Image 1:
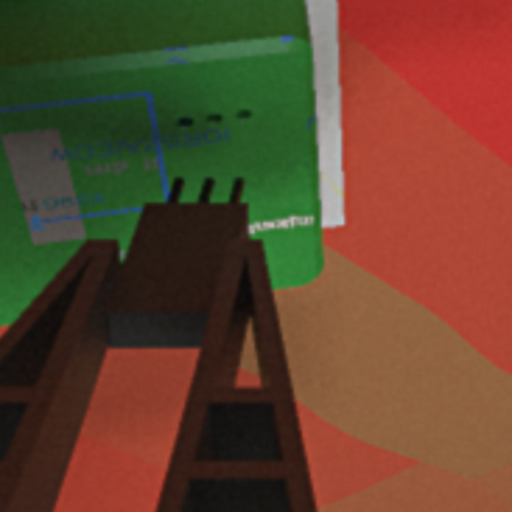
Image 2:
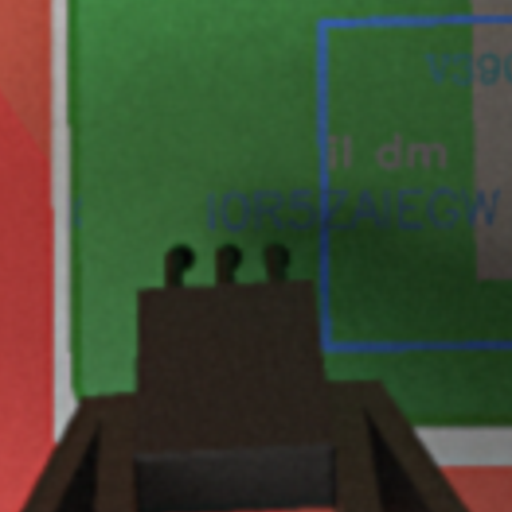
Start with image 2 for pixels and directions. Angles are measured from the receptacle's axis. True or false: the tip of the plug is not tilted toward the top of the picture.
False
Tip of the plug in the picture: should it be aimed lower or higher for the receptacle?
lower
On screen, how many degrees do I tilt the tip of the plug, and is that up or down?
26°, down
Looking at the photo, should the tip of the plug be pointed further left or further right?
It should be pointed further right.
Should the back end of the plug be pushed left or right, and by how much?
Left, 10°
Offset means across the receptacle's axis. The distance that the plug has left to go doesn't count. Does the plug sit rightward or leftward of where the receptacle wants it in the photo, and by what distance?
Rightward, 1 mm
